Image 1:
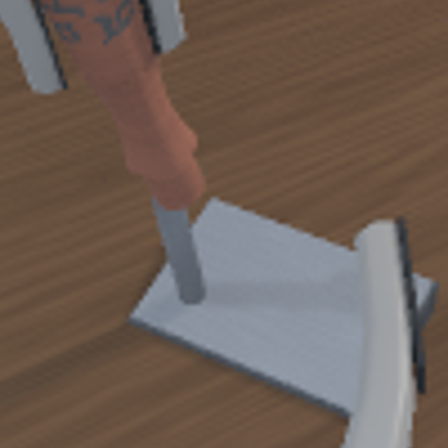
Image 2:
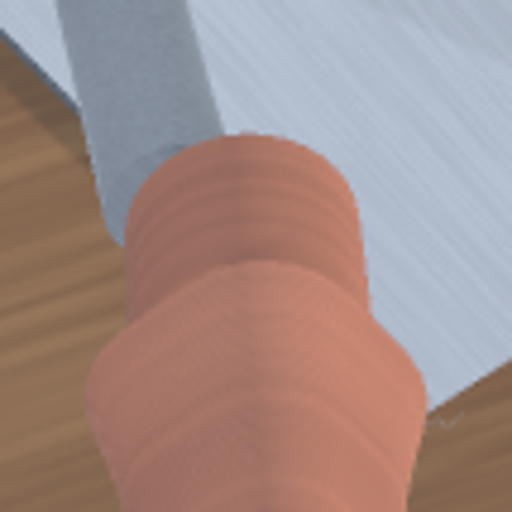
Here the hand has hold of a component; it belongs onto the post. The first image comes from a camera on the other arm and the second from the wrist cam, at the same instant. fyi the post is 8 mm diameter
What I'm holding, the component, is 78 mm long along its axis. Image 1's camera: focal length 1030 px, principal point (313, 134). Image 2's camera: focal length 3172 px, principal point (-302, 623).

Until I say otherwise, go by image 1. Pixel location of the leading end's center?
(179, 189)
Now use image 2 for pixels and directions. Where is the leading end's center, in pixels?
(241, 230)
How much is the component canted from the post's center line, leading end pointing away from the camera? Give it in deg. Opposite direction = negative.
4
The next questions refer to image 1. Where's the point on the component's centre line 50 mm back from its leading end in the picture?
(116, 56)
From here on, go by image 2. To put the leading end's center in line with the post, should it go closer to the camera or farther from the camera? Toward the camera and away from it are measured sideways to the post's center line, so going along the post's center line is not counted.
closer
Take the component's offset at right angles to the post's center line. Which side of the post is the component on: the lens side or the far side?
the far side
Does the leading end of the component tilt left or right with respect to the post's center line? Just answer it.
right
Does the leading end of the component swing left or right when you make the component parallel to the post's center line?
left
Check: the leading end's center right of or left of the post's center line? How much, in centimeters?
right, 0.34 cm
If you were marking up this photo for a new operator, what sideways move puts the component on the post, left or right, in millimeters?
Left, 3.4 mm
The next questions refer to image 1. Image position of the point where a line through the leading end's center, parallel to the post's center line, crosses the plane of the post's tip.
(181, 195)
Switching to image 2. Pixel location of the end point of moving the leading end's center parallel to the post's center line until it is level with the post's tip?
(234, 204)
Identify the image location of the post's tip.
(172, 203)
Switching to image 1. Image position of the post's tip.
(167, 199)
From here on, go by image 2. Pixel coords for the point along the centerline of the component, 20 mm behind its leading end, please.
(258, 446)
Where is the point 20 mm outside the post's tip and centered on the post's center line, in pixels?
(228, 423)
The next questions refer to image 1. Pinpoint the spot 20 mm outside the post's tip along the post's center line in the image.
(154, 150)
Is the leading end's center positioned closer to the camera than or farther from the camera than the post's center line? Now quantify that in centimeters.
farther, 0.02 cm
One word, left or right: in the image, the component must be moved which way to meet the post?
left
